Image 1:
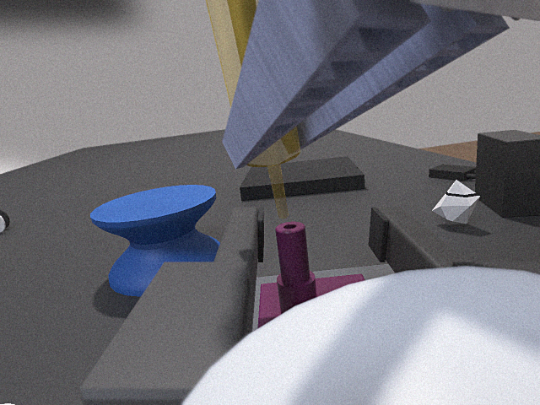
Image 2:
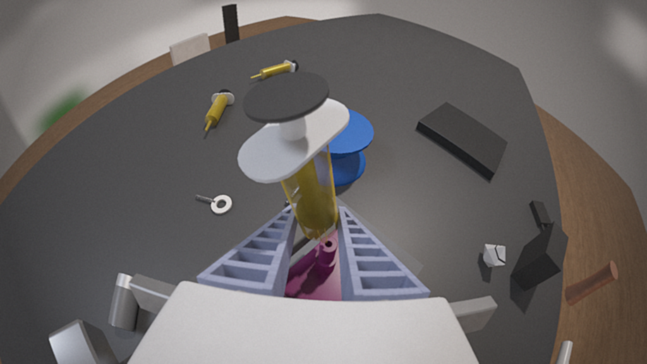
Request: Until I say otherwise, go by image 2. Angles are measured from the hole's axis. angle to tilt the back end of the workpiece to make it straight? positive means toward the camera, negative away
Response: -5°
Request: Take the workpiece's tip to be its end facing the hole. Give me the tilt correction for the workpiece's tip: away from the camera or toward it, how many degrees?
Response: Toward the camera, 5°
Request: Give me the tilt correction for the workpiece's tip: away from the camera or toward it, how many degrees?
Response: Toward the camera, 5°
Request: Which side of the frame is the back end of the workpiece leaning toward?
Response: Left
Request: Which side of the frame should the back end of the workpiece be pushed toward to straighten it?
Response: Right
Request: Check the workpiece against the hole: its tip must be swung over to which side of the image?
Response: Left
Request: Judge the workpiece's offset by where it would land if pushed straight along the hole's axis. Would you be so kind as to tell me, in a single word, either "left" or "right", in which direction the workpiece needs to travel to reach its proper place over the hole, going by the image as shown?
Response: right
